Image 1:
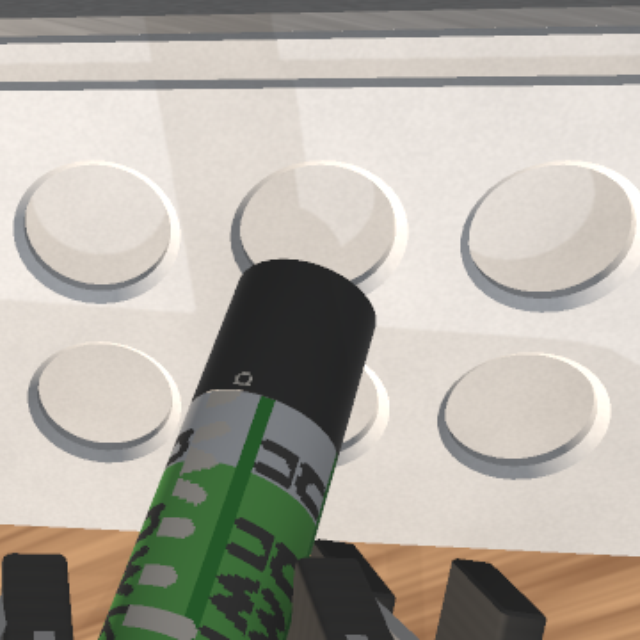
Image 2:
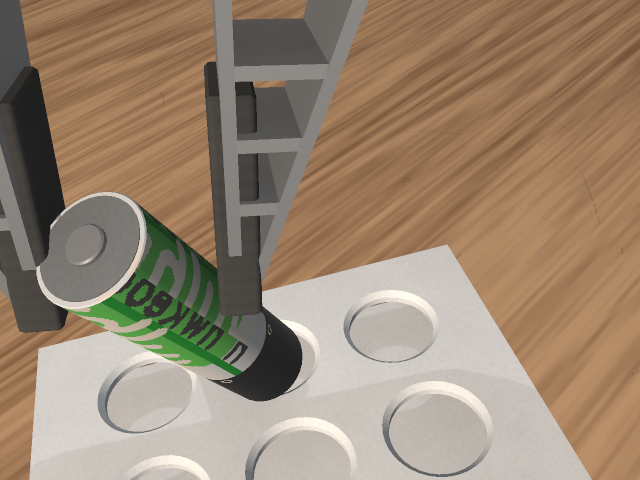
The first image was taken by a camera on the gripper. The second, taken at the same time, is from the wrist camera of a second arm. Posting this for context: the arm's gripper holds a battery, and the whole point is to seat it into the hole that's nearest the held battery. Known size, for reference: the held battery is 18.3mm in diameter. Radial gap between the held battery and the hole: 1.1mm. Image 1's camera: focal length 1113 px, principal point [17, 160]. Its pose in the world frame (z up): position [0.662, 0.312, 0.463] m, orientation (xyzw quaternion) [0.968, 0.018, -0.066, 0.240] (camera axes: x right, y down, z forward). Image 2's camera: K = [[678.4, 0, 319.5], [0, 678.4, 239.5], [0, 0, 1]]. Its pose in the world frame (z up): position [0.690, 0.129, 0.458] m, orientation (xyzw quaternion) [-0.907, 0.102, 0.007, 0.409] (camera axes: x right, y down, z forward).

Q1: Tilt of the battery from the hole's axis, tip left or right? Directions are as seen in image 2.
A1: right

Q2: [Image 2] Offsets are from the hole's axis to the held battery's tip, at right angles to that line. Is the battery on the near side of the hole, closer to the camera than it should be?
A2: Yes

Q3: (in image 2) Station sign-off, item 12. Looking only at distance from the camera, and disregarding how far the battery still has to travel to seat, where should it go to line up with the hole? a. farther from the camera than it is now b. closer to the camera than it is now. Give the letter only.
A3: a

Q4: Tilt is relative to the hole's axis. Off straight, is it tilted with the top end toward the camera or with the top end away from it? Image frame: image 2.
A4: Top toward

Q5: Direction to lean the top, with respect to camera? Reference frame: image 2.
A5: Away from the camera.
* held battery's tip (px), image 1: [305, 304]
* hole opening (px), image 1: [318, 236]
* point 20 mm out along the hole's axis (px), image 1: [335, 325]
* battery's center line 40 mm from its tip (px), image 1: [212, 579]
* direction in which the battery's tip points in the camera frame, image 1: [0.41, -0.68, 0.60]
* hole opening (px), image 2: [271, 356]
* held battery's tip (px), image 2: [264, 360]
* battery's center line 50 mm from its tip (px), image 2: [145, 283]
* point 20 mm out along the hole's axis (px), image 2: [258, 299]
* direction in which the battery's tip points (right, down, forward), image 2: [0.32, 0.40, 0.86]
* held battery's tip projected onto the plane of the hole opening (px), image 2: [269, 378]
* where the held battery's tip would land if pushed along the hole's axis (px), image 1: [301, 275]

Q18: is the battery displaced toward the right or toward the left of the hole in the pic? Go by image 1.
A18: toward the left

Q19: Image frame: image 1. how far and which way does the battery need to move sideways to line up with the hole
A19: 3.0 mm right
